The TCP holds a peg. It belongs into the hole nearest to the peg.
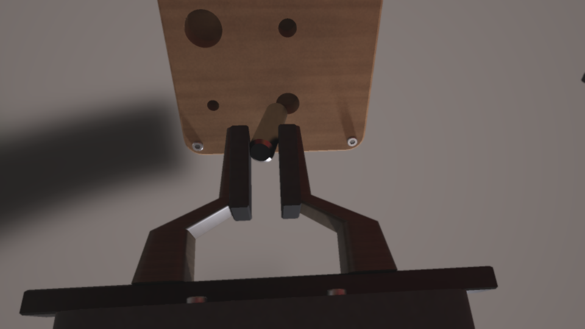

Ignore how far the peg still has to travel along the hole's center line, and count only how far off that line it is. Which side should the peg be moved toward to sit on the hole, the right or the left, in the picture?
right
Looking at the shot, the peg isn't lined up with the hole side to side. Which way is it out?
Left
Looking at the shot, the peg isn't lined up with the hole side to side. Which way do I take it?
Right
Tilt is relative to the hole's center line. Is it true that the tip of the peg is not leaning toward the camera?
Yes
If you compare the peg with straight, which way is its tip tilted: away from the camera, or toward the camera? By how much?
Away from the camera, 5 degrees
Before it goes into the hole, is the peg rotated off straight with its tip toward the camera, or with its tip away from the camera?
It's rotated with its tip away from the camera.
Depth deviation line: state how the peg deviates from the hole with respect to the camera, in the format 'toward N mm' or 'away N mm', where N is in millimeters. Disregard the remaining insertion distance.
away 0.9 mm
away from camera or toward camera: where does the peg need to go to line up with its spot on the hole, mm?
toward camera, 0.9 mm
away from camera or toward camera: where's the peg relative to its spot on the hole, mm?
away from camera, 0.9 mm
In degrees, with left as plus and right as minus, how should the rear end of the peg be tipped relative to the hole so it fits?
-10°
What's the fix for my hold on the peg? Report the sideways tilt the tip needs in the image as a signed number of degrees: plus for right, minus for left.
-10°
